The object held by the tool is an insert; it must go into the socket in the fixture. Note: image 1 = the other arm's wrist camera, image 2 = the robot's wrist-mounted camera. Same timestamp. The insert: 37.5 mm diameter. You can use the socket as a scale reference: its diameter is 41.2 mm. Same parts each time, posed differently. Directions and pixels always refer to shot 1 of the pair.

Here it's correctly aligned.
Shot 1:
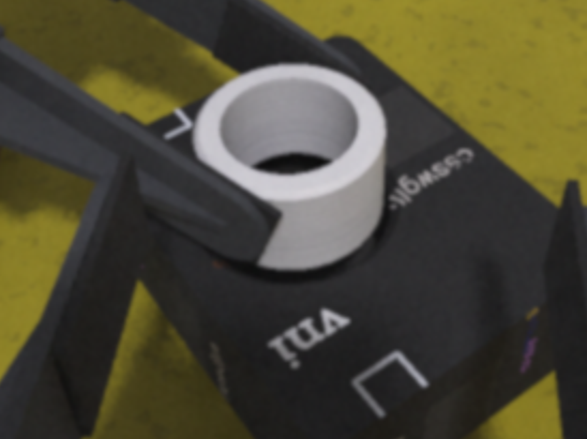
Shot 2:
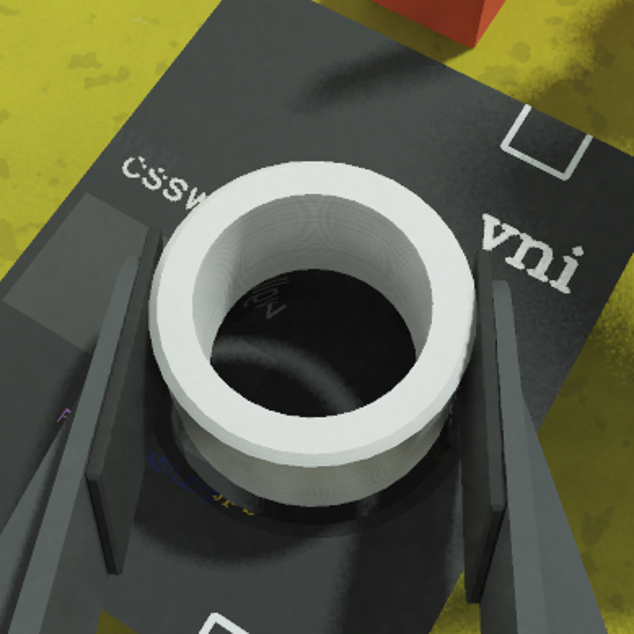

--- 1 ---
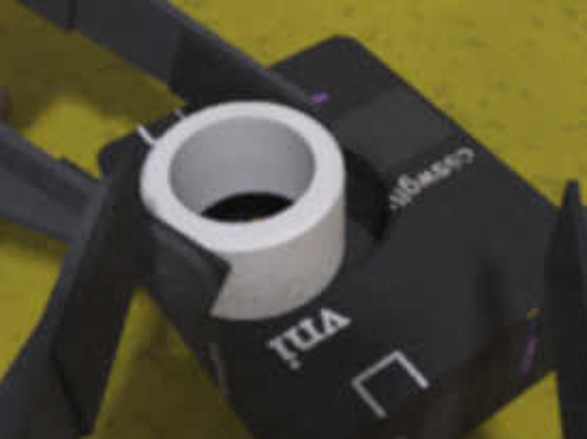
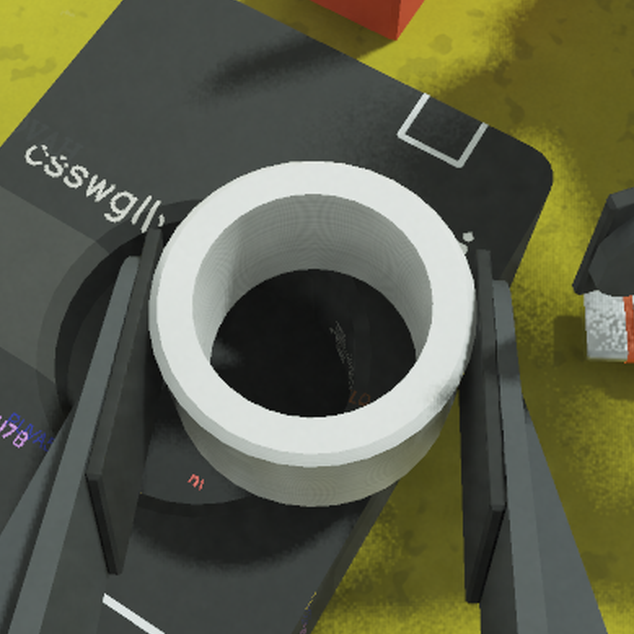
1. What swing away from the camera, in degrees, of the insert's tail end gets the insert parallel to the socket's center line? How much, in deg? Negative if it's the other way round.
0

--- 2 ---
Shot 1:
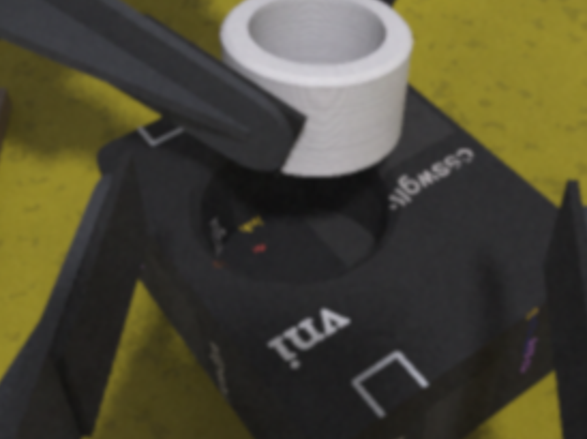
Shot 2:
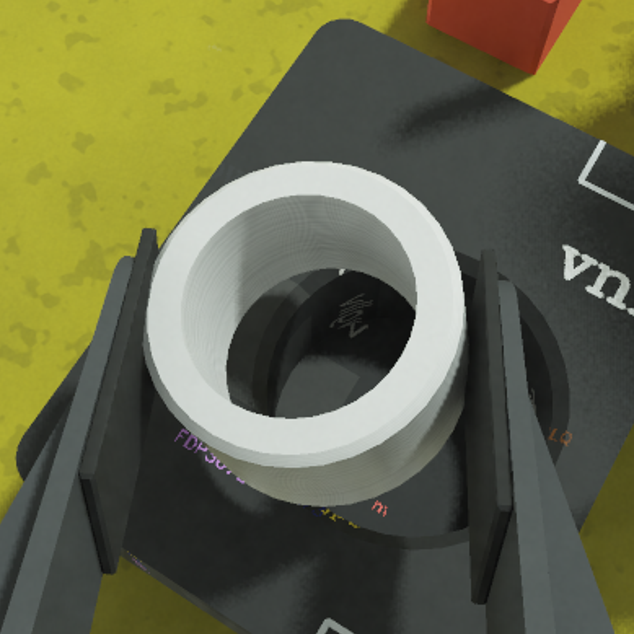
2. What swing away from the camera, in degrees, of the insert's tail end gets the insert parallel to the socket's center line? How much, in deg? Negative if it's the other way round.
-8

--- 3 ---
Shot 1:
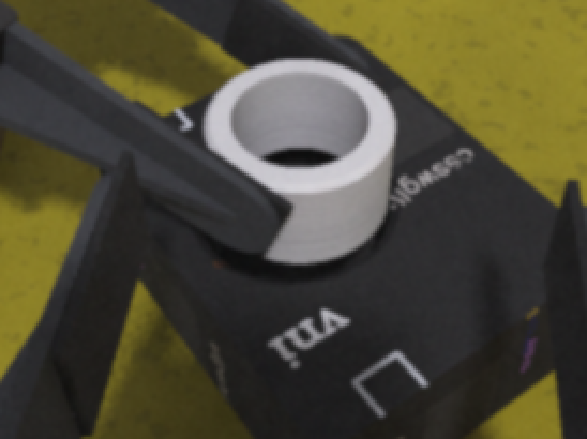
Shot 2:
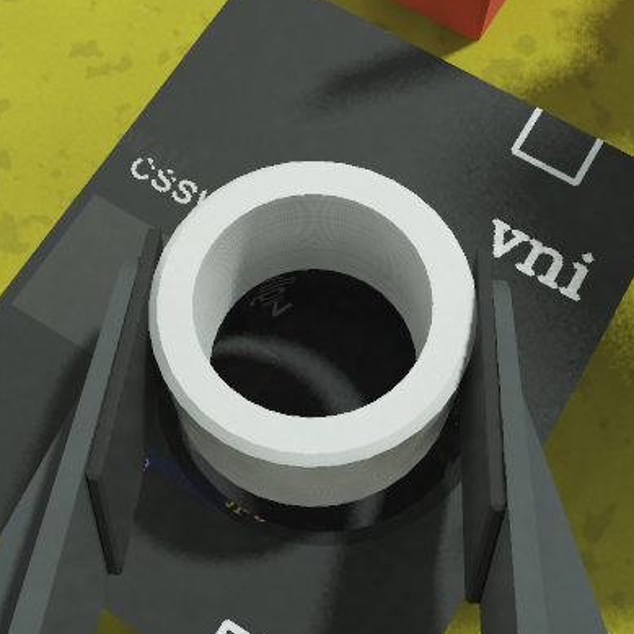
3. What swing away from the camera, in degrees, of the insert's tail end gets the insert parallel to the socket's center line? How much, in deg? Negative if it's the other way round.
0

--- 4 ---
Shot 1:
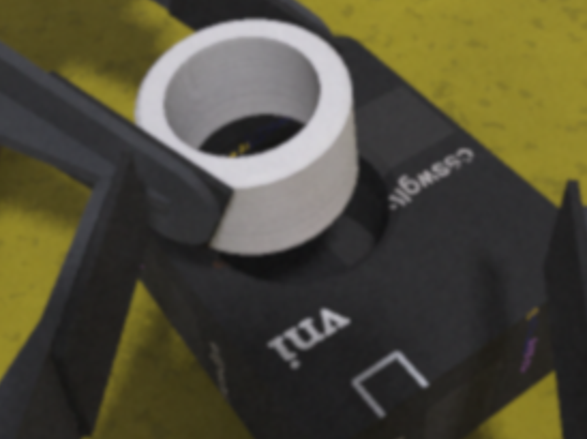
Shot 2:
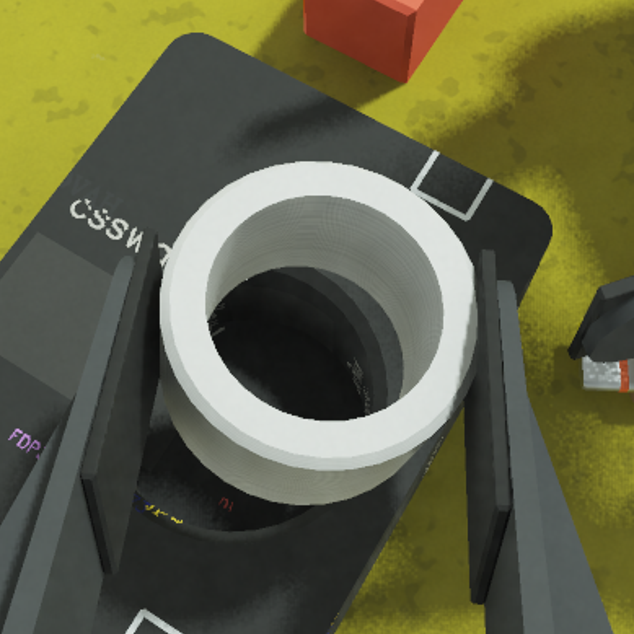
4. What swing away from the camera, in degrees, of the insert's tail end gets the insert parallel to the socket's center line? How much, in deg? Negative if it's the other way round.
7
